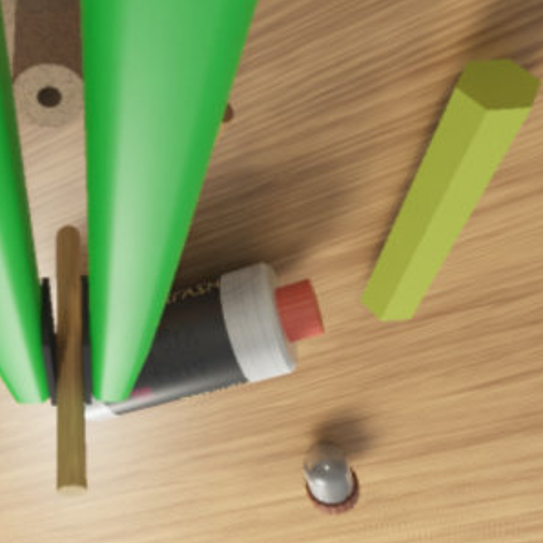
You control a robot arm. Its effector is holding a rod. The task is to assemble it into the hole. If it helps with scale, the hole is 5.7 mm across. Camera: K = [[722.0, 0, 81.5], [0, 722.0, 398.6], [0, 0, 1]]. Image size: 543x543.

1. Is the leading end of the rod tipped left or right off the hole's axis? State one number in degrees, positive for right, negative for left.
0
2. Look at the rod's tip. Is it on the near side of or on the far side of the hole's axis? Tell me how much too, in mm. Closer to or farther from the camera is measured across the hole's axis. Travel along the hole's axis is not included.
11.4 mm to the far side
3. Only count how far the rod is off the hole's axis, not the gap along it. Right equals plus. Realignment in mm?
-4.1 mm
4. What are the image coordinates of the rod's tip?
(68, 228)
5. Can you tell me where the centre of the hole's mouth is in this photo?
(49, 97)
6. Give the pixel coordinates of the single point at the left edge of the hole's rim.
(36, 97)
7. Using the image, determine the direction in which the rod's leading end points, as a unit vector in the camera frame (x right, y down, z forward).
[-0.02, -0.88, 0.48]
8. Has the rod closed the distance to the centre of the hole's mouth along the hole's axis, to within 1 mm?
no
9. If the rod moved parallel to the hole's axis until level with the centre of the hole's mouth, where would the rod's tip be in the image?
(67, 137)
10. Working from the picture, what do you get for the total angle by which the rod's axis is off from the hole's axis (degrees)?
0
